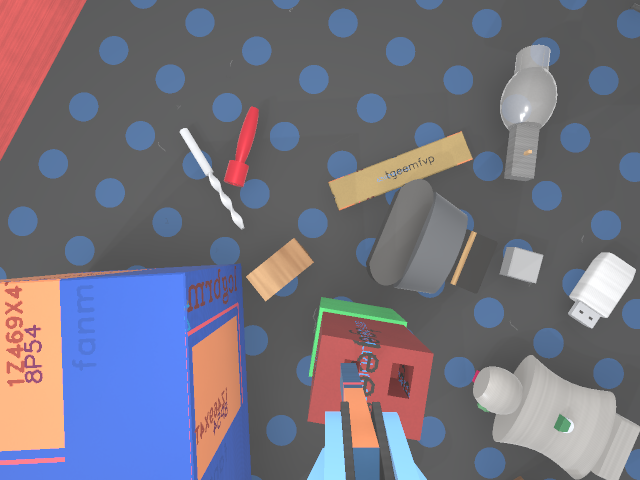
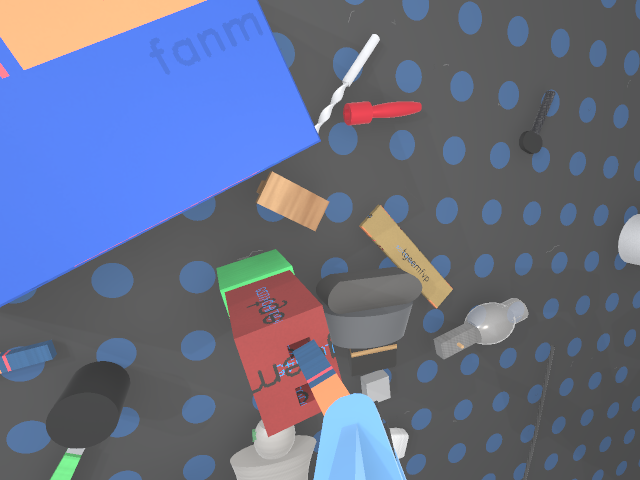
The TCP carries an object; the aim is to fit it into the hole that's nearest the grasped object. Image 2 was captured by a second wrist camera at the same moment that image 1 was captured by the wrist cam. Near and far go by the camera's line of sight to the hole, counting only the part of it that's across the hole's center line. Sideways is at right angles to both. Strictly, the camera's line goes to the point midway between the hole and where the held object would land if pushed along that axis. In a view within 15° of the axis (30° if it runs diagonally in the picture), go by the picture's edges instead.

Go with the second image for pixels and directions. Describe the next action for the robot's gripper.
Twist the object 9° clockwise, as seen from its rear end. Move the object 0.11 cm left and 0.13 cm farther from the camera. Then guide it straight in.
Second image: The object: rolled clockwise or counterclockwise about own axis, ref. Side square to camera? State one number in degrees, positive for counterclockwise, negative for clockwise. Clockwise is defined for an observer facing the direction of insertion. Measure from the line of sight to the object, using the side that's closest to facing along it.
-3
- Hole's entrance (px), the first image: [350, 372]
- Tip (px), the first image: [347, 375]
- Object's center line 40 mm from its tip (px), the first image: [362, 449]
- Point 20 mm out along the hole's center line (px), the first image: [356, 398]
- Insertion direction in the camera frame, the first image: [0.01, 0.03, 1.00]
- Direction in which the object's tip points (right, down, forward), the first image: [0.00, 0.02, 1.00]
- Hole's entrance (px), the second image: [300, 348]
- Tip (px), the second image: [306, 351]
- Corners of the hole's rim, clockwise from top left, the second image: [287, 346], [309, 337], [313, 350], [291, 359]
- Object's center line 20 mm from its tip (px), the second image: [328, 389]
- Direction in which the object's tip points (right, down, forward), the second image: [-0.33, -0.19, 0.92]
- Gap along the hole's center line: 0.54 cm
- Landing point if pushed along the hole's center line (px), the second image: [301, 343]
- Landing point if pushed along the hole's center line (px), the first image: [346, 369]
